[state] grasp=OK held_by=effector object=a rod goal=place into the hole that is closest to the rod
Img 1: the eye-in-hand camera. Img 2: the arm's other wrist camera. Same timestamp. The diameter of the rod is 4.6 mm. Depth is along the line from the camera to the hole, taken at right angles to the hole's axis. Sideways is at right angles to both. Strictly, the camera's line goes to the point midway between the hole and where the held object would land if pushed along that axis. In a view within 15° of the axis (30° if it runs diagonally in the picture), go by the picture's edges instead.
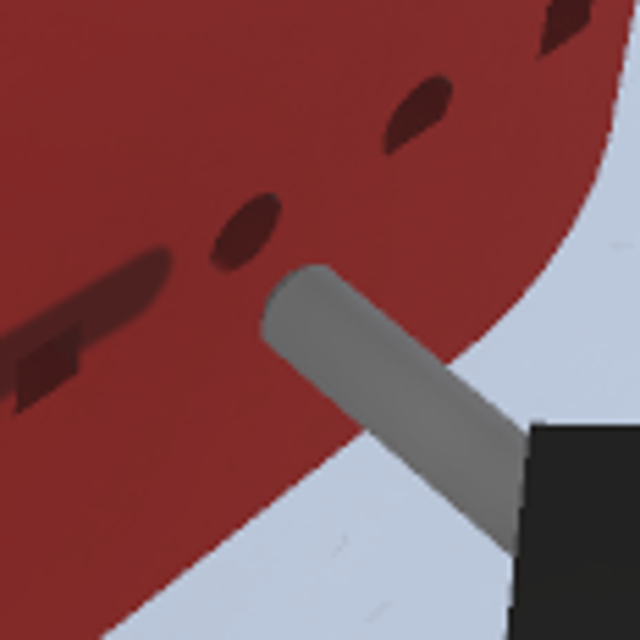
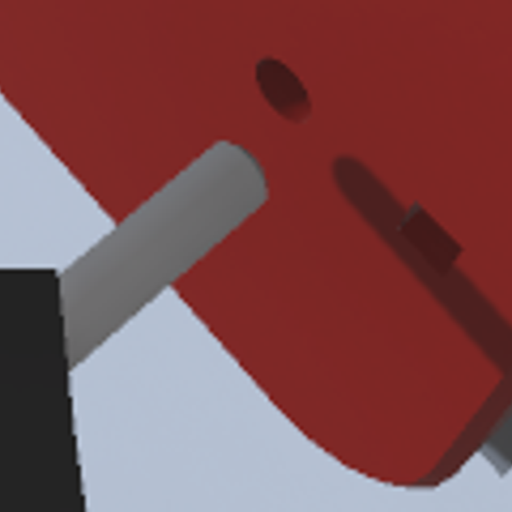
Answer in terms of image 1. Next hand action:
Tilt the rod's back end 2 deg further from the camera, pivoting on its tip. Move the rod 0.9 mm toward the top of the picture and 2.1 mm further from the camera. Then slide it straight in.
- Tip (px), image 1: (286, 296)
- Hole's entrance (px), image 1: (246, 233)
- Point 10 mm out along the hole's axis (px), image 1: (380, 352)
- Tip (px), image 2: (247, 166)
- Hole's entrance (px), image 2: (283, 90)
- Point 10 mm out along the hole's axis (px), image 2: (177, 175)
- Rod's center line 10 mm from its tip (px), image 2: (136, 261)
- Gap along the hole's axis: 5.1 mm
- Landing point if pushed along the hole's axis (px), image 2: (300, 122)
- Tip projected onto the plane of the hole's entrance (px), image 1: (218, 235)
